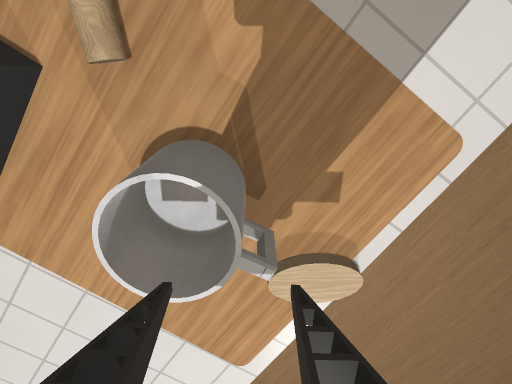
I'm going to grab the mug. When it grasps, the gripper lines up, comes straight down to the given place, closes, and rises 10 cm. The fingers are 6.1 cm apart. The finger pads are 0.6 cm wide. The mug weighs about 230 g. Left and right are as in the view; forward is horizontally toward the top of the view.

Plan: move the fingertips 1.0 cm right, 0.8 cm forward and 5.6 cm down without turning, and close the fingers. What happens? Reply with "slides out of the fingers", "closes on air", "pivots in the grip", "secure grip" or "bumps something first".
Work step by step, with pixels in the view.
Open fingertips: (206, 221) and (297, 223)
Their height above the table: 5.3 cm
Way in: clear.
The fingers overlap it by 3.1 cm from their tips.
Width at the pads: 0.3 cm
Once gripped, the pads press on it head-on.
Weight: about 230 g
Center of mass: (193, 211), 3.6 cm horizontally from the middle of where it's gripped
The pads can hold that.
Answer: secure grip
